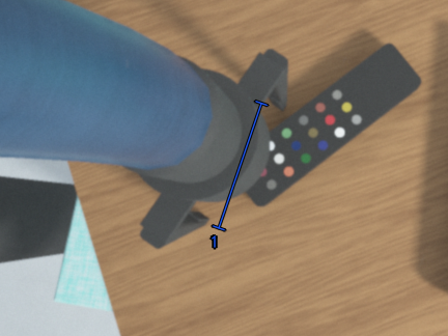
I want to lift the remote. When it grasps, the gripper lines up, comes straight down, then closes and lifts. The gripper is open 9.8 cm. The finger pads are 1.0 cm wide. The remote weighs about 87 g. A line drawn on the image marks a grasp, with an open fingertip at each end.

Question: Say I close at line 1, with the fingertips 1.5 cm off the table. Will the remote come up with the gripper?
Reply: No
